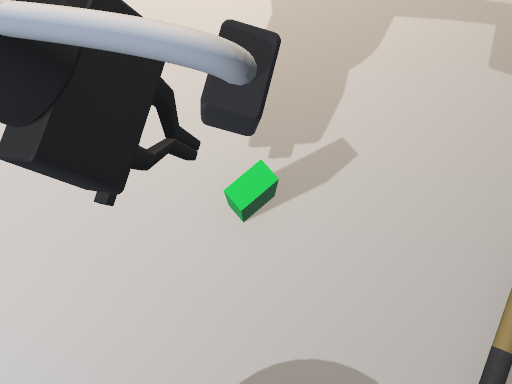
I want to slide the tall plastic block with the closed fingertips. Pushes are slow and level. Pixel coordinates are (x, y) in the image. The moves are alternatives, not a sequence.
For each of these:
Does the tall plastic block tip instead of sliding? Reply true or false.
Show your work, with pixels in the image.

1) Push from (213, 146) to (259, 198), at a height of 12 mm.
Center of mass: (251, 193)
The push is 12 mm up, and the edge of the base is 10 mm past the center of mass.
Tipping takes table friction over about 0.8, and most tables have less.
Answer: false

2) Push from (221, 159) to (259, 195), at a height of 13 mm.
Center of mass: (251, 193)
The push is 13 mm up, and the edge of the base is 10 mm past the center of mass.
Tipping takes table friction over about 0.8, and most tables have less.
Answer: false
